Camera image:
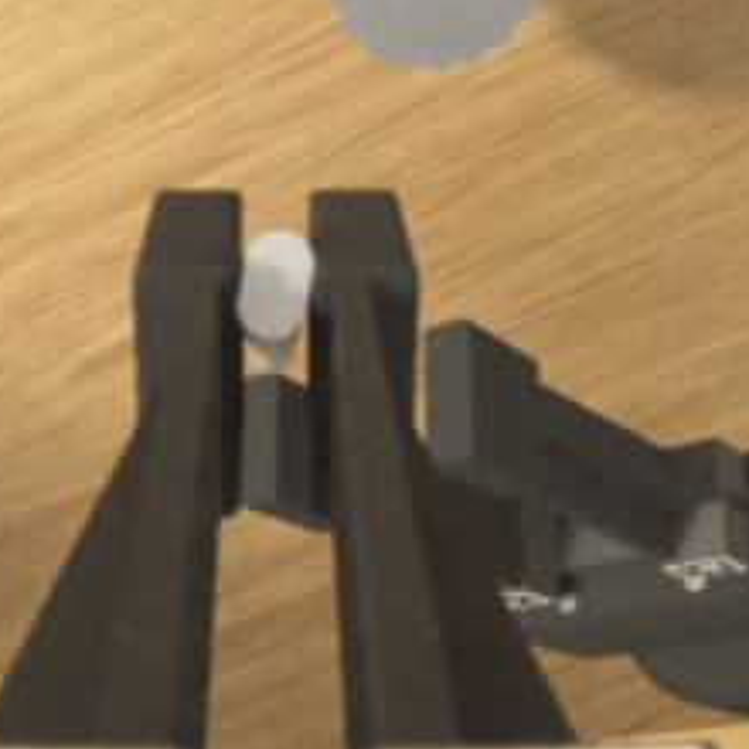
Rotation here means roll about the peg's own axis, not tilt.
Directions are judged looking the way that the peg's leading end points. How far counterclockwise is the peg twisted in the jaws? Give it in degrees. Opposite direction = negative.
-9
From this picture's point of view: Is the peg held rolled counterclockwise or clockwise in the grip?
clockwise
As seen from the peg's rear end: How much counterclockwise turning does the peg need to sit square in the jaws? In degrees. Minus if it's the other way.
+9
